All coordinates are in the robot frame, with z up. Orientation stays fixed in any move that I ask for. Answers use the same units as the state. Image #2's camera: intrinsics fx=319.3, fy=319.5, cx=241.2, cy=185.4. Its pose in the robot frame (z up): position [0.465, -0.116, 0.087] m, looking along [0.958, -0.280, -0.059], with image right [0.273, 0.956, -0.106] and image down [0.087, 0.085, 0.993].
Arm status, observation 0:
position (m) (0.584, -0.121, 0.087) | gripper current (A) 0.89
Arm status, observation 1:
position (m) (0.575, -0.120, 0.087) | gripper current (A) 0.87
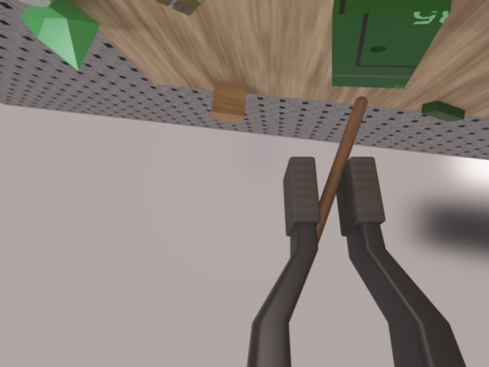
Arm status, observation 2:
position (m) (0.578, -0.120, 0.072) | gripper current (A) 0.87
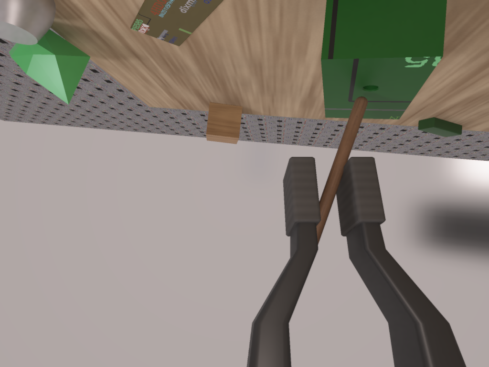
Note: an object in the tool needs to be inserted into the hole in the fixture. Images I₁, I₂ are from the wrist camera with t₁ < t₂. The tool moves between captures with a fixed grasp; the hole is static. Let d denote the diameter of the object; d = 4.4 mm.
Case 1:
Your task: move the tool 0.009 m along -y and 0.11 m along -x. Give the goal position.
(0.468, -0.129, 0.072)

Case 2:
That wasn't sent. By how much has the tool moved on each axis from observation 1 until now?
(0.003, 0.000, -0.015)

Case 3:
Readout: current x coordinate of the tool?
0.578

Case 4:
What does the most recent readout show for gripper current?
0.87 A
